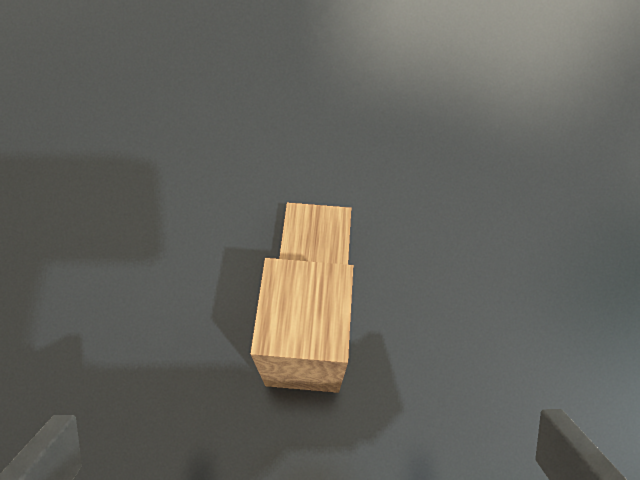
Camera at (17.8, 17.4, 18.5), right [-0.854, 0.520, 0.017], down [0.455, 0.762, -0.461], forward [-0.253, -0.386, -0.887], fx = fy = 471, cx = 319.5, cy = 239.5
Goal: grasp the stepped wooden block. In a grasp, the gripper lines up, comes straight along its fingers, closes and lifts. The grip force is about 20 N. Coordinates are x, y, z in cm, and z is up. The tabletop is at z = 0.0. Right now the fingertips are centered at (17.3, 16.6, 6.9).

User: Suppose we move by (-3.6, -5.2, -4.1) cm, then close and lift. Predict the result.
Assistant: It's held firmly, and lifts cleanly.

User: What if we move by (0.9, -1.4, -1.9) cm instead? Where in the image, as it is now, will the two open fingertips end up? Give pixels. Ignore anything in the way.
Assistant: (61, 414) and (445, 410)

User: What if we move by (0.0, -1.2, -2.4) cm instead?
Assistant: (103, 405) and (470, 401)

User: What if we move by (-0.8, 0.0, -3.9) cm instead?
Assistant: (161, 435) and (501, 431)

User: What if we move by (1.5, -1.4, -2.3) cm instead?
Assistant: (46, 429) and (426, 424)

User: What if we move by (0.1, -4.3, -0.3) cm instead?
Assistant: (28, 294) and (416, 291)

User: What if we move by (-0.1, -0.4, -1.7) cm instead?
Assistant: (108, 427) and (500, 422)
